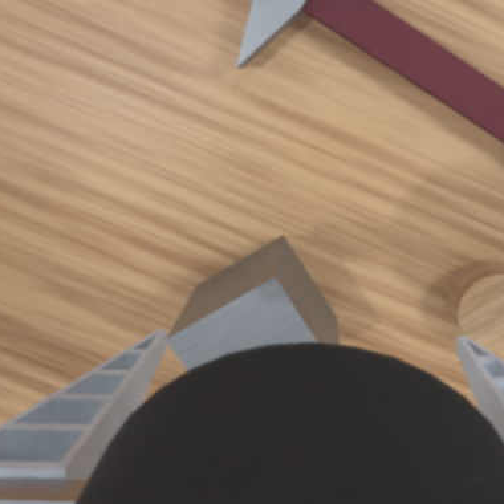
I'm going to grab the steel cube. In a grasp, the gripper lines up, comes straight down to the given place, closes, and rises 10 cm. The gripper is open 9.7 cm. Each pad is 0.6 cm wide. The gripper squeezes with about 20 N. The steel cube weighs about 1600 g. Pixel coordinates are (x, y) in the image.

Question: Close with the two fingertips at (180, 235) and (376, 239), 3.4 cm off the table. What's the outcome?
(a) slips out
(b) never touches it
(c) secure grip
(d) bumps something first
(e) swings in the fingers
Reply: b
